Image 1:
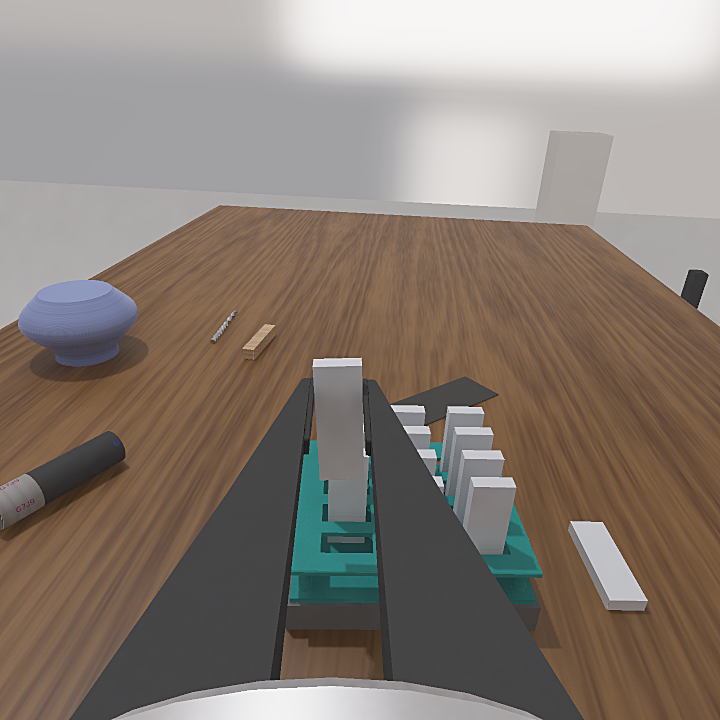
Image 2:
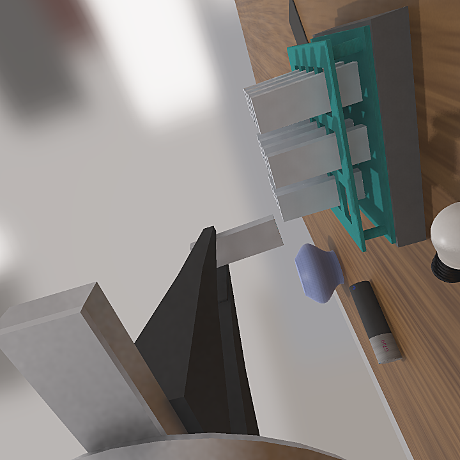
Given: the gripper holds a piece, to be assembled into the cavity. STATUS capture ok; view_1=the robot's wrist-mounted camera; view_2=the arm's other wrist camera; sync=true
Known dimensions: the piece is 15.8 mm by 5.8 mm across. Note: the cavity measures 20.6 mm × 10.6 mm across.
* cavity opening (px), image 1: (346, 542)
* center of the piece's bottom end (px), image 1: (342, 474)
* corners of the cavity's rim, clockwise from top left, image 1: (321, 532), (372, 533), (373, 553), (320, 552)
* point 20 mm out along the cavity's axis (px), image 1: (348, 503)
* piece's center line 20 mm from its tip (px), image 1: (340, 428)
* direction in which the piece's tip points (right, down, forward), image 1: [0.02, 0.90, 0.44]
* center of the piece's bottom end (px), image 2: (278, 229)
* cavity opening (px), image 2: (345, 202)
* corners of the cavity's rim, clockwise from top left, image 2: (338, 180), (345, 187), (352, 224), (345, 215)
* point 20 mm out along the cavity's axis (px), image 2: (306, 214)
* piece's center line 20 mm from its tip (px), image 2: (241, 242)
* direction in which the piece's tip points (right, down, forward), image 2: [0.93, -0.33, -0.15]
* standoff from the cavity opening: 36 mm
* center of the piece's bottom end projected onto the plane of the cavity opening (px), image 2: (347, 209)
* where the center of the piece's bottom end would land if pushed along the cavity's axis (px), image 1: (339, 547)
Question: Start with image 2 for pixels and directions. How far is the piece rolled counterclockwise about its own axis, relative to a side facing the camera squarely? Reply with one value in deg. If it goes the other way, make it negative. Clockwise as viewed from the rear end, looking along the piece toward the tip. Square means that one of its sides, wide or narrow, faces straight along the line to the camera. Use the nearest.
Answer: -28
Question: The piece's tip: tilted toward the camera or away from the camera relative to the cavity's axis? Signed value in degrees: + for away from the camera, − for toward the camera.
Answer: -2
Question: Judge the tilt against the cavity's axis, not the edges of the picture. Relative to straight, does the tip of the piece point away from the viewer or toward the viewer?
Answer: toward
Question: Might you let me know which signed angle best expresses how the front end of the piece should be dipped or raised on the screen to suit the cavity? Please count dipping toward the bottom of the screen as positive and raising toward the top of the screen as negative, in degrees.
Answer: +3°
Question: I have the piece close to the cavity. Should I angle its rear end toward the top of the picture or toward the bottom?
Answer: Top
